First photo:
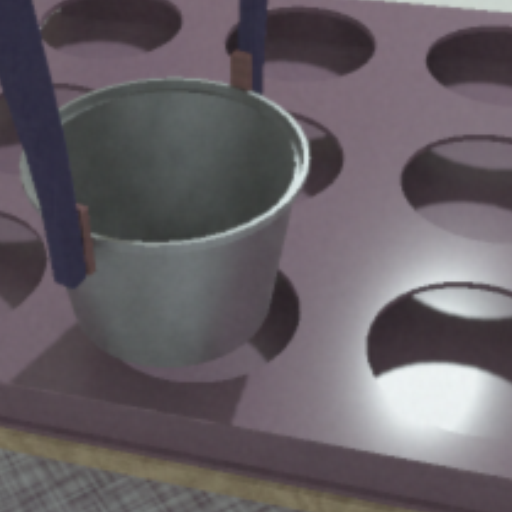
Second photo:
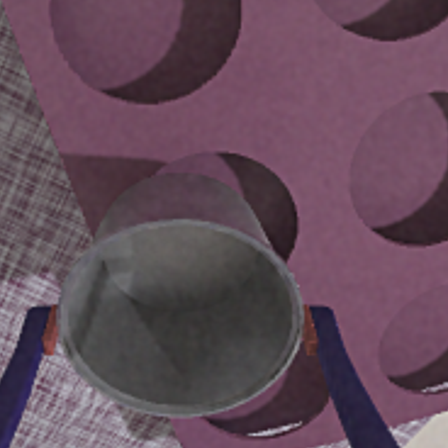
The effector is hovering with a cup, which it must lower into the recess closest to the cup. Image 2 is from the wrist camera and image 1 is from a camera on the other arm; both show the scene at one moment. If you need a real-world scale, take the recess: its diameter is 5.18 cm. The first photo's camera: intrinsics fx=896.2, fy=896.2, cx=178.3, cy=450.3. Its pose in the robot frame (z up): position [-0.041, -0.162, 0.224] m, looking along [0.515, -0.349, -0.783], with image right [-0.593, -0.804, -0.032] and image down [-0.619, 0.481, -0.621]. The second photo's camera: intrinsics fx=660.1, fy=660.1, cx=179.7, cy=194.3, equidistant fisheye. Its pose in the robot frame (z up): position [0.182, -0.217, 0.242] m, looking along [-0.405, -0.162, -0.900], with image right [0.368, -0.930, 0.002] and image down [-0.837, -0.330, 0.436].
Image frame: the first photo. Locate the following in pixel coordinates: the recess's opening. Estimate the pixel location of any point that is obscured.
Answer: (197, 307)

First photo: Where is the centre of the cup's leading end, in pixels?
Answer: (171, 296)

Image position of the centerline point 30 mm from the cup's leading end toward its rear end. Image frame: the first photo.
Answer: (165, 189)

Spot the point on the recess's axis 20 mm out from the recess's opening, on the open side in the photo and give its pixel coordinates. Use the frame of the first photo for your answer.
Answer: (196, 244)

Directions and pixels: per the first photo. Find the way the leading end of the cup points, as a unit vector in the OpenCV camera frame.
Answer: [0.03, 0.62, 0.78]

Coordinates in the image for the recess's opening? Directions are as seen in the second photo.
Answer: (213, 231)

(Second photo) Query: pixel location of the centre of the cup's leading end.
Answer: (180, 247)

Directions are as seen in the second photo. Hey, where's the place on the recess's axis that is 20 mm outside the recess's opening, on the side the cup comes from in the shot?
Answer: (216, 266)

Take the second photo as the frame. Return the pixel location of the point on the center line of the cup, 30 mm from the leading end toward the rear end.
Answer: (180, 308)

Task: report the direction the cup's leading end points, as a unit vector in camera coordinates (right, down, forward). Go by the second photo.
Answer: [0.00, -0.43, 0.90]

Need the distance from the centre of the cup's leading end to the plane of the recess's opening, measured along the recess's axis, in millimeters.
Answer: 11 mm

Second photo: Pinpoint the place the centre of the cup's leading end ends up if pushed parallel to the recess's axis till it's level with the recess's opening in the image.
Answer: (180, 228)

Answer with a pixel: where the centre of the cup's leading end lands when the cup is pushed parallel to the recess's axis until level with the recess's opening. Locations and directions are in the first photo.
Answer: (173, 330)

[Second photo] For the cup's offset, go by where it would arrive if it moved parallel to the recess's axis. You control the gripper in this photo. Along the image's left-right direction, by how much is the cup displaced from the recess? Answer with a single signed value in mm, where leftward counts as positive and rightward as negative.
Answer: +10 mm

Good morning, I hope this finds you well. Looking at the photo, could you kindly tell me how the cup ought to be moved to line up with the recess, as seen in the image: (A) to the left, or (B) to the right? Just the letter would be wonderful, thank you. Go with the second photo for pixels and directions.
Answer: B

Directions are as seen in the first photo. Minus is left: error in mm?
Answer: -6 mm

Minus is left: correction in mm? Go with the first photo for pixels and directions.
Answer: 6 mm

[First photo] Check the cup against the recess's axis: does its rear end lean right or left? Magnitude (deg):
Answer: 0°
